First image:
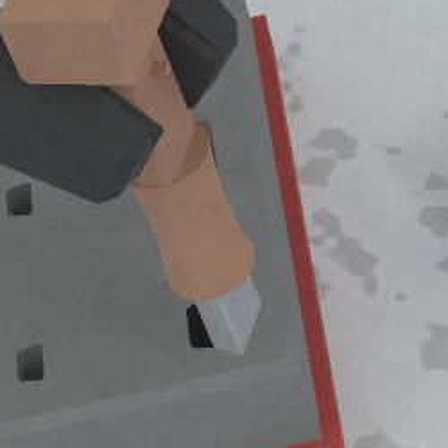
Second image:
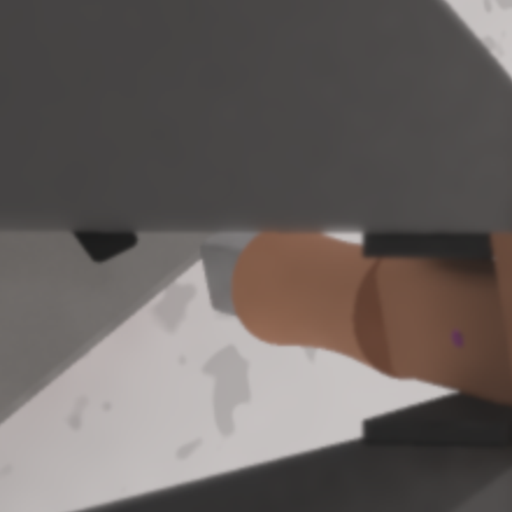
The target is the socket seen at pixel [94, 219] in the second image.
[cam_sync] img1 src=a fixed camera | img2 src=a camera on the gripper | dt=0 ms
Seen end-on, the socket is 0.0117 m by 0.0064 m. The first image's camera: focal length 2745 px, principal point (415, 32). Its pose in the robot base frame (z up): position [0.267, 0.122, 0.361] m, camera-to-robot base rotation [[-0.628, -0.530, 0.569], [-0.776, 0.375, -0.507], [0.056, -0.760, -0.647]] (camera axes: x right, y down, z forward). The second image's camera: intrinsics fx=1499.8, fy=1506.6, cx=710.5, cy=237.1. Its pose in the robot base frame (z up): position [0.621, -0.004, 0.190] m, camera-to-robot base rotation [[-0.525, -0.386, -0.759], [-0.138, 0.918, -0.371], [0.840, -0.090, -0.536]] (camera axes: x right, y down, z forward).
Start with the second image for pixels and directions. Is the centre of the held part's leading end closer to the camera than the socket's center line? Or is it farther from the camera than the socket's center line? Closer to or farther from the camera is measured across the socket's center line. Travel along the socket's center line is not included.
farther
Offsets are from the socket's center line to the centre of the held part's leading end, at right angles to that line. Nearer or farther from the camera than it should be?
farther
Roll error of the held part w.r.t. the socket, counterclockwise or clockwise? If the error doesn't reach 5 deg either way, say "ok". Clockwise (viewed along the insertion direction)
clockwise
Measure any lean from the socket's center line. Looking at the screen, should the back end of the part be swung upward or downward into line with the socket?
upward
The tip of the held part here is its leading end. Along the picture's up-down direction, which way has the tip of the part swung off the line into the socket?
Upward
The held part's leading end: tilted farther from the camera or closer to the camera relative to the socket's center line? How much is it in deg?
2.5 deg farther
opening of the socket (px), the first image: (206, 323)
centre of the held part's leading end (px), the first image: (237, 328)
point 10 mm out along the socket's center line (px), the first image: (194, 283)
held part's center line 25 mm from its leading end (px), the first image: (194, 224)
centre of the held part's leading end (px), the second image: (225, 271)
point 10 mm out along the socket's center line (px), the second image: (133, 222)
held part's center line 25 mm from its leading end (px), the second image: (330, 294)
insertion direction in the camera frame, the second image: [-0.74, -0.04, 0.67]
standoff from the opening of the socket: 10.2 mm
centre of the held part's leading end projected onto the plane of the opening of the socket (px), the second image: (184, 266)
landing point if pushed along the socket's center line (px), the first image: (249, 369)
